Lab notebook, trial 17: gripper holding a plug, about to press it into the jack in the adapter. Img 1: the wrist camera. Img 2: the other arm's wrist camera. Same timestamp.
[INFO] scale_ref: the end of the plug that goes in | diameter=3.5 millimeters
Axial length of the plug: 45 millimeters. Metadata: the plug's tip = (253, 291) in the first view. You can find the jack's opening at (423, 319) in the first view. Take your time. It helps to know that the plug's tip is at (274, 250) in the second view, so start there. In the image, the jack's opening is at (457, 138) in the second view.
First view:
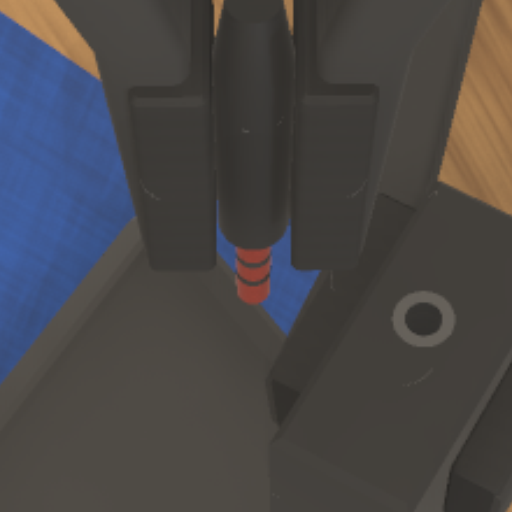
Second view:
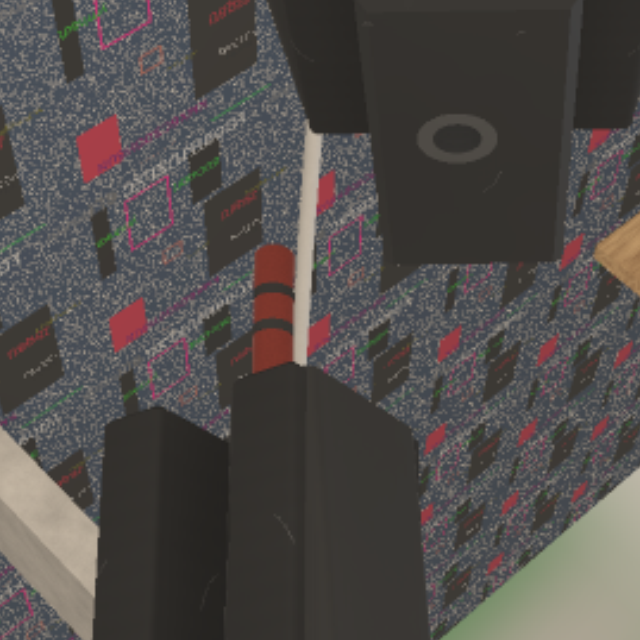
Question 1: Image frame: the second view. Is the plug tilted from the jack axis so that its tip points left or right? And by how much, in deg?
1° left
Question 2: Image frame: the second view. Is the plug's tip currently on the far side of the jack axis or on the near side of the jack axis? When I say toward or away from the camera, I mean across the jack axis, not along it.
far side
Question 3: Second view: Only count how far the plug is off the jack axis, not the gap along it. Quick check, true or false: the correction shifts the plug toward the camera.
True
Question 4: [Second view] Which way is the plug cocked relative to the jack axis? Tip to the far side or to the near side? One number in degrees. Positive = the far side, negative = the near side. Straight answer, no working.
0
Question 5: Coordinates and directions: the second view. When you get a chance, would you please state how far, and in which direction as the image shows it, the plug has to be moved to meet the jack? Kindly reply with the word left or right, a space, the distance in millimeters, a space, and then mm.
right 15.5 mm
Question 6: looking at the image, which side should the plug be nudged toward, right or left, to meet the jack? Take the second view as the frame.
right
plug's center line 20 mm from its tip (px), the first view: (253, 183)
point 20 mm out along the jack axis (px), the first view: (443, 214)
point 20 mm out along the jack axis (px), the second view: (460, 349)
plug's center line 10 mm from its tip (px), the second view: (273, 352)
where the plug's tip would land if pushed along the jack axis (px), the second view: (276, 201)
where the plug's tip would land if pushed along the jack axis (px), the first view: (254, 315)
